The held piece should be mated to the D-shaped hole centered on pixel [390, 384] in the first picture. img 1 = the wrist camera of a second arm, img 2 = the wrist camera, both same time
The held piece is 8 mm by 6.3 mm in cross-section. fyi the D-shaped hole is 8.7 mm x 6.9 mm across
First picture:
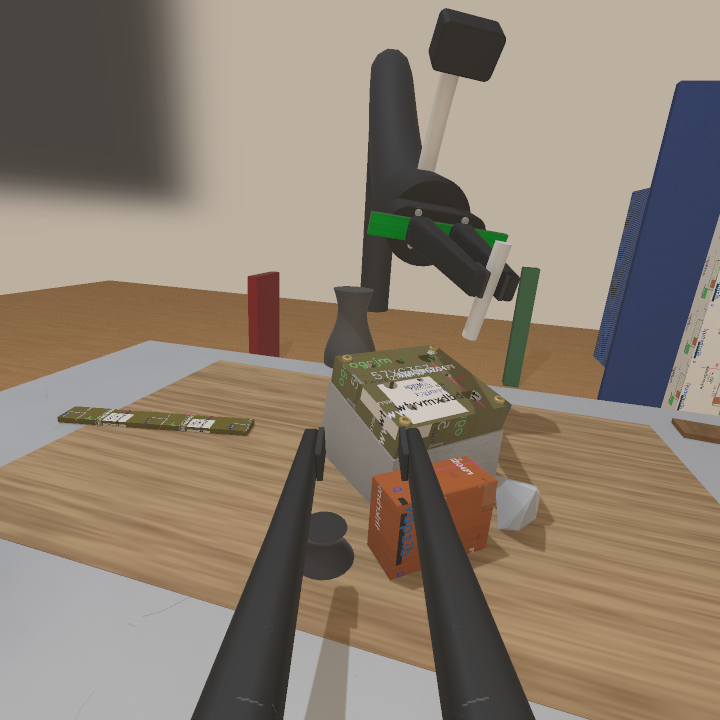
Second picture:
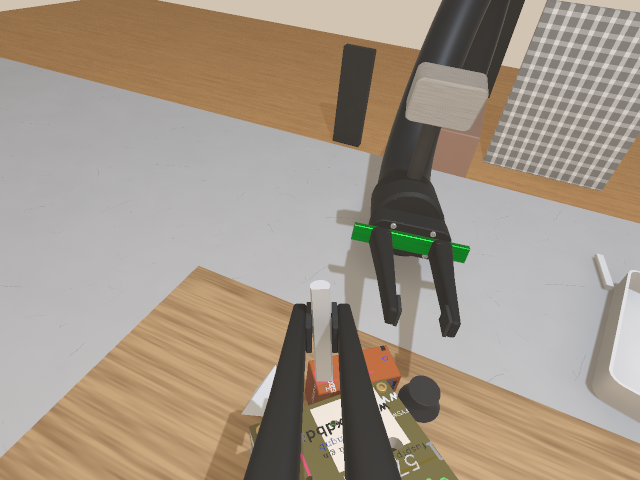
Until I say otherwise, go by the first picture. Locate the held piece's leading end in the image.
(469, 337)
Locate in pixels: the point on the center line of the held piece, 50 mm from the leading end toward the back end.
(503, 244)
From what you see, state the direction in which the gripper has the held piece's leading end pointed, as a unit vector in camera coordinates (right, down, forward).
[-0.21, 0.86, 0.46]
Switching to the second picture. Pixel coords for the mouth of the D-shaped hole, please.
(394, 445)
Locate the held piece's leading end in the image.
(324, 377)
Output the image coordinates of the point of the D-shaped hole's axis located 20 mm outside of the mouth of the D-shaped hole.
(397, 417)
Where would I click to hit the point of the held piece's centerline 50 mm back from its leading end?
(320, 287)
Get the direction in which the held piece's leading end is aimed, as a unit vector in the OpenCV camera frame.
[0.04, 0.88, 0.48]
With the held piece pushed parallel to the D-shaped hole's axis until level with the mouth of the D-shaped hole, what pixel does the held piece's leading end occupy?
(323, 432)
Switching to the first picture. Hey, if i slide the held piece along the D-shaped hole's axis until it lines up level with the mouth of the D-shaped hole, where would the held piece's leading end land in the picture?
(449, 396)
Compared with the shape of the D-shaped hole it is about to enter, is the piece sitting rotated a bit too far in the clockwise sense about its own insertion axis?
Yes
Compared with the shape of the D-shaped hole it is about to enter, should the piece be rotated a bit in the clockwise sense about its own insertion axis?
No
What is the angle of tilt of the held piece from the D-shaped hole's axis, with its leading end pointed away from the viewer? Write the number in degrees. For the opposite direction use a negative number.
-2
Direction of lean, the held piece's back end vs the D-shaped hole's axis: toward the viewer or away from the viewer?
Away
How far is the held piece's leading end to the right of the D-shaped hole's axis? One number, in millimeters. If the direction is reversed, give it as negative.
34.1
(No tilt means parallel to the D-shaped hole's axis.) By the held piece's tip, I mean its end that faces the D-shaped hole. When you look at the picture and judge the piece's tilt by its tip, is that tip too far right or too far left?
The tip is too far left.
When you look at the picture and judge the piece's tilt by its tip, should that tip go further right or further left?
The tip should go further right.
